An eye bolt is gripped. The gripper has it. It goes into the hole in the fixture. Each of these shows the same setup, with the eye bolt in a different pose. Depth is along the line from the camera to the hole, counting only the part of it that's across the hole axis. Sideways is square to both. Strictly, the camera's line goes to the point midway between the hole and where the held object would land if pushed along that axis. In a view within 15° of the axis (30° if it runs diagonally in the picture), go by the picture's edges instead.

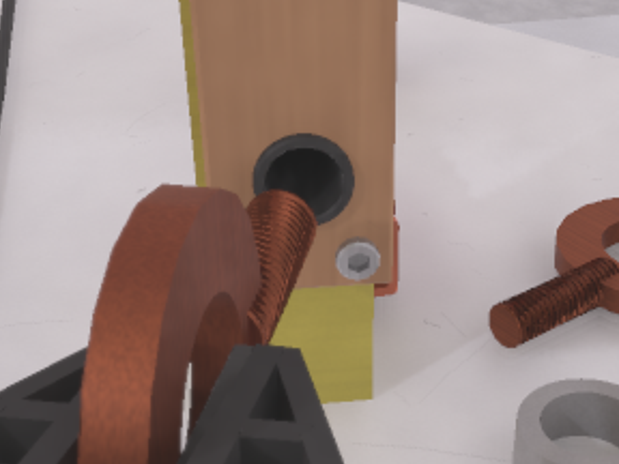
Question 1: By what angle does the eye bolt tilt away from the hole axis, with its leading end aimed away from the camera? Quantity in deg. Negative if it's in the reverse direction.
+7.8
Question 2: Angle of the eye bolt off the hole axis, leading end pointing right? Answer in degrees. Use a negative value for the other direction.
+15.5
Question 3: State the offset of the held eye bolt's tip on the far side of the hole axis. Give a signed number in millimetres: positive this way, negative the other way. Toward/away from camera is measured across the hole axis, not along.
0
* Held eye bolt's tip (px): [281, 223]
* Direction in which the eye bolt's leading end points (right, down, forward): [0.06, -0.54, 0.84]

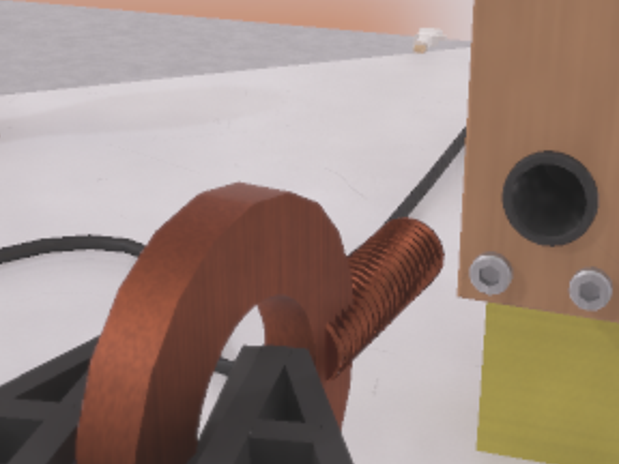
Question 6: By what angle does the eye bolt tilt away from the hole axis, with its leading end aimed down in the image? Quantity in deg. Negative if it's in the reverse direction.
0.0
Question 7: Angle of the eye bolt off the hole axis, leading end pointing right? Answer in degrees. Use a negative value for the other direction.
+5.9
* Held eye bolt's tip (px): [411, 251]
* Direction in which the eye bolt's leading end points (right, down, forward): [0.33, -0.46, 0.83]

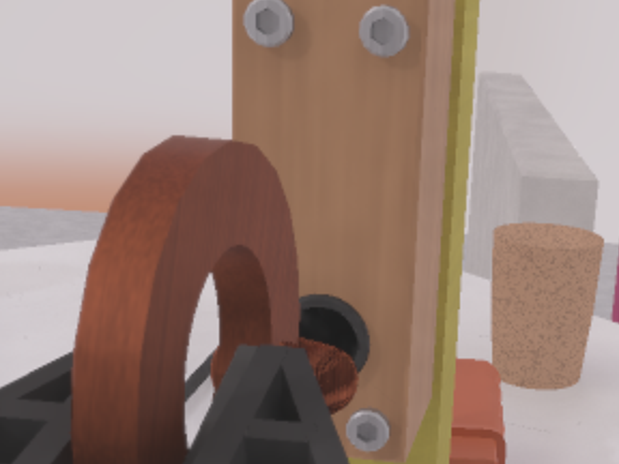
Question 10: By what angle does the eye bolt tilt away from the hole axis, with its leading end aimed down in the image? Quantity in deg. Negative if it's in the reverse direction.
+20.8
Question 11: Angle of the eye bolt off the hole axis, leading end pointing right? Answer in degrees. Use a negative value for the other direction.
+2.5
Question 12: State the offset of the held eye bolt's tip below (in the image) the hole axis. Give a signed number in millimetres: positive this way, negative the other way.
+2
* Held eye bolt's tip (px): [324, 380]
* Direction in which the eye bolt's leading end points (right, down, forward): [0.13, 0.00, 0.99]

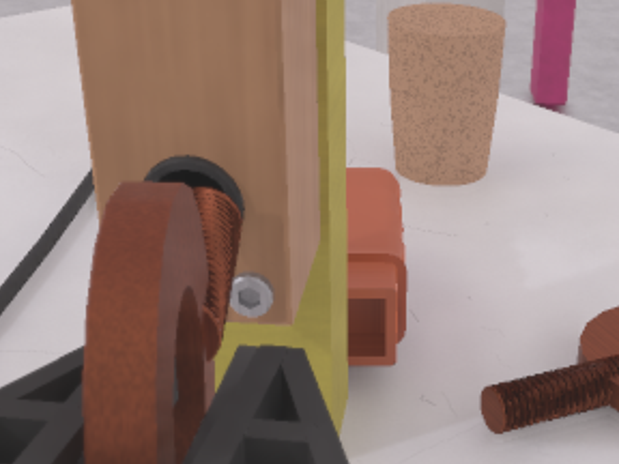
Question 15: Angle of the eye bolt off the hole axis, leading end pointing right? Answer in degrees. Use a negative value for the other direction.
-5.6
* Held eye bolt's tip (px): [205, 220]
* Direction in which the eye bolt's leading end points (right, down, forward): [-0.10, -0.54, 0.83]
